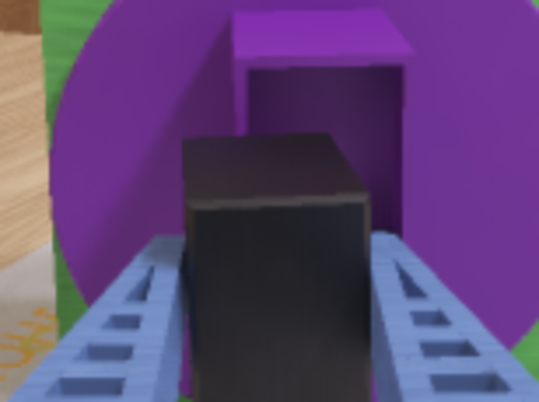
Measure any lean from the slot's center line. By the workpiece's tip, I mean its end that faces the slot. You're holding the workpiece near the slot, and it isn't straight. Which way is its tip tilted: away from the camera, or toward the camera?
away

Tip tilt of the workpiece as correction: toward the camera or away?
As correction, the tip should be tilted 4° toward the camera.

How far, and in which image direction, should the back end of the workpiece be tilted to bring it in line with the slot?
3° to the left

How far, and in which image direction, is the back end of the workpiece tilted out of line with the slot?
3° to the right

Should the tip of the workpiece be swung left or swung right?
It should be swung right.

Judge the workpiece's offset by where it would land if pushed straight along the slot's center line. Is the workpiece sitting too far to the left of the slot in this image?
Yes

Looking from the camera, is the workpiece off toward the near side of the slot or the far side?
Far side

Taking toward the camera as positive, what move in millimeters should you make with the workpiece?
5.9 mm

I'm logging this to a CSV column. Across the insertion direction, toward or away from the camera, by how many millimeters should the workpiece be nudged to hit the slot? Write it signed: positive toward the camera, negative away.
5.9
